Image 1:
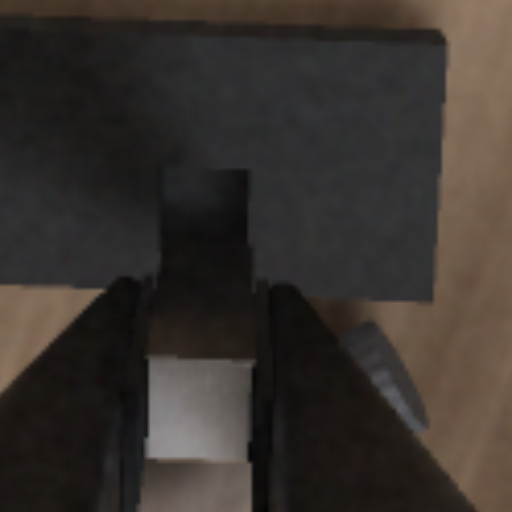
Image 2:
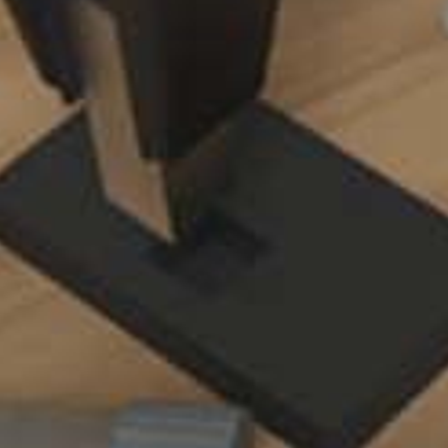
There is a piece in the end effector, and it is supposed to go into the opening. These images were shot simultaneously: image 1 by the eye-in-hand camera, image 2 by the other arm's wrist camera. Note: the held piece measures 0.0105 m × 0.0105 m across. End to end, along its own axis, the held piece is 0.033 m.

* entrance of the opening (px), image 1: (203, 211)
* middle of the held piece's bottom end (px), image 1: (207, 285)
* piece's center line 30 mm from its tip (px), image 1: (199, 400)
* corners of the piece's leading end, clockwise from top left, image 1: (163, 240), (254, 244), (250, 329), (160, 326)
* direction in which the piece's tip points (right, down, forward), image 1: [0.01, -0.20, 0.98]
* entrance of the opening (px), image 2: (207, 250)
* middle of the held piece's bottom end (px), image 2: (173, 195)
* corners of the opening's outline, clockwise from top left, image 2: (141, 255), (206, 200), (274, 245), (208, 301)
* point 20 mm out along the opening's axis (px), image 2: (184, 130)
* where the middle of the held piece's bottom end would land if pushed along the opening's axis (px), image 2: (190, 276)
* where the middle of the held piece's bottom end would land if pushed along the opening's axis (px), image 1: (212, 243)
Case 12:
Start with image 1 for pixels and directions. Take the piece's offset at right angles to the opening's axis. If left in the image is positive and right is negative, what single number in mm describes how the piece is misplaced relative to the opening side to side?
-1.8 mm
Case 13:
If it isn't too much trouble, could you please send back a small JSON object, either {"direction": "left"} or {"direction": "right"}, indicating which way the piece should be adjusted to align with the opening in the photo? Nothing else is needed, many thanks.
{"direction": "left"}
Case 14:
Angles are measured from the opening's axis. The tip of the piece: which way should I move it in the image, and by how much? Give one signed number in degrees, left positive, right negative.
-2°
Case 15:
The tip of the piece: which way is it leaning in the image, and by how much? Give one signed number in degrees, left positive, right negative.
2°
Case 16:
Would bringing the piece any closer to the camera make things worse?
No
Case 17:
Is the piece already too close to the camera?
No
